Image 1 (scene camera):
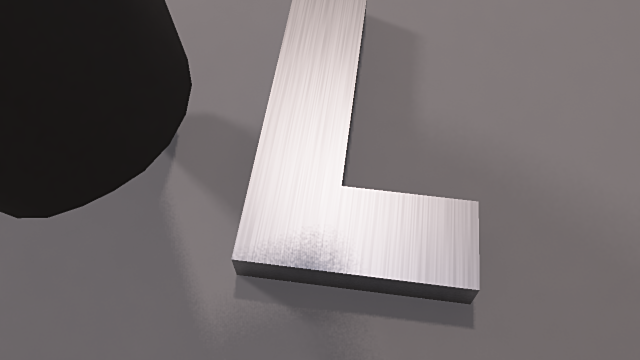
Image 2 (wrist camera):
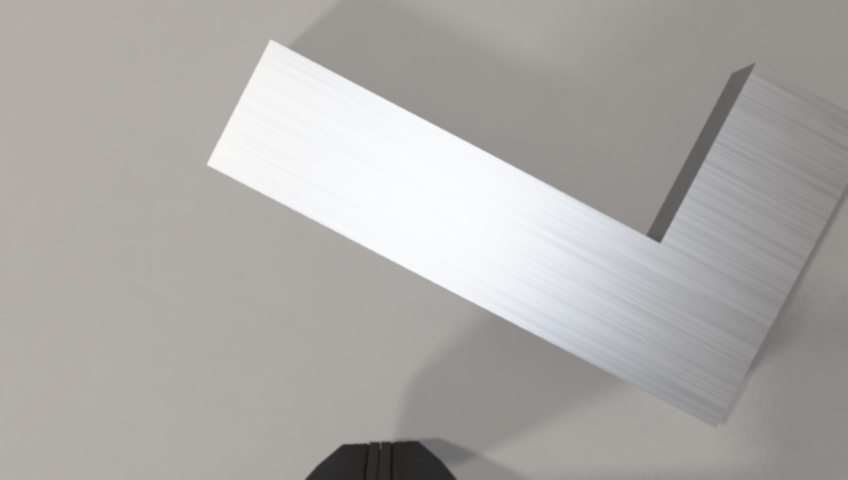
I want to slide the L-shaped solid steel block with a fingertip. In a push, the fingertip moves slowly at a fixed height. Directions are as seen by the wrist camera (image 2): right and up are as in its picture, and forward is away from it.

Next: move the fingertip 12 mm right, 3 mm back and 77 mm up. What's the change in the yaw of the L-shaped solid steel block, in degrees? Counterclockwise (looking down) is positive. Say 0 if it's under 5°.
-33

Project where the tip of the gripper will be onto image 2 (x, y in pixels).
[439, 119]

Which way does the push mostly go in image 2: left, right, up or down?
up
